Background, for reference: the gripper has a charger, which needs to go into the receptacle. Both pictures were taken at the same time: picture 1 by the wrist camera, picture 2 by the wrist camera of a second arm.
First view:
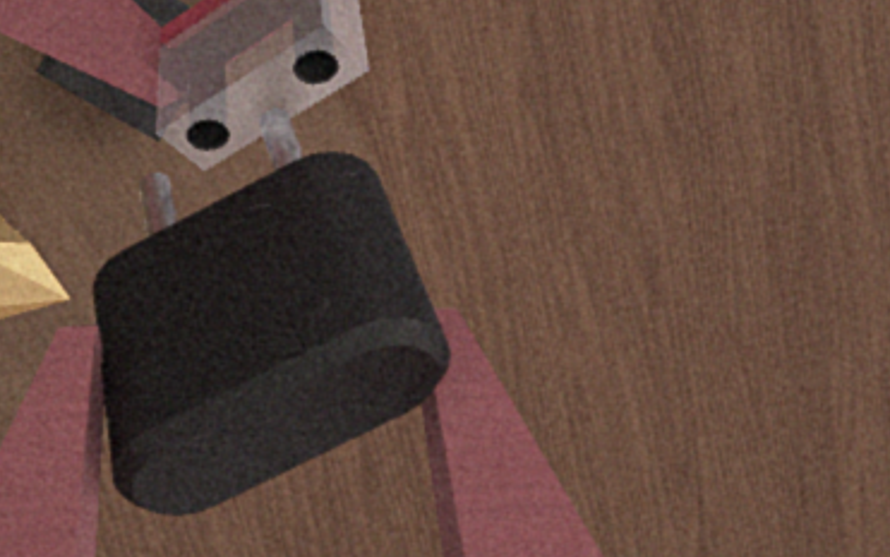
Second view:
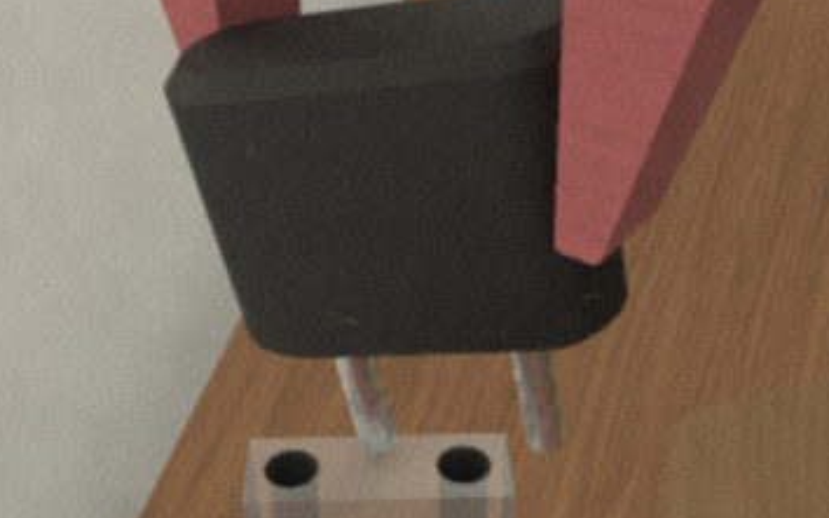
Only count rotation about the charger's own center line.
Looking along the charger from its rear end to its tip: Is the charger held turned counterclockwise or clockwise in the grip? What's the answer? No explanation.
counterclockwise
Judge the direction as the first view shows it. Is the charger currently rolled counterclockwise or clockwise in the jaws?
counterclockwise
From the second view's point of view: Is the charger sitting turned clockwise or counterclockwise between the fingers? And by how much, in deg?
25 degrees counterclockwise
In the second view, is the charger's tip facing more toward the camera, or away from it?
away
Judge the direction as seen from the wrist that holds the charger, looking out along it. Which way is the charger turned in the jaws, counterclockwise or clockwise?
counterclockwise
